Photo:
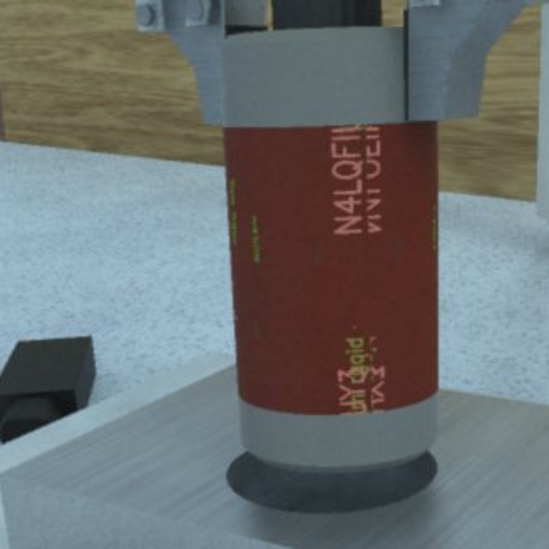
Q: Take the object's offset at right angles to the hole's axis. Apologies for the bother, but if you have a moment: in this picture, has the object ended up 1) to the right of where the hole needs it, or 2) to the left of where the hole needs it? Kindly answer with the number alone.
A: 1
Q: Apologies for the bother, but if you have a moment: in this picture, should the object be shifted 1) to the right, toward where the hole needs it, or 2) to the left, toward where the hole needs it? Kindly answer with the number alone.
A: 2
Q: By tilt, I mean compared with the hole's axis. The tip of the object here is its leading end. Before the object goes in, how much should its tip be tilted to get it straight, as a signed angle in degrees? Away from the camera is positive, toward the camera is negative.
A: +4°
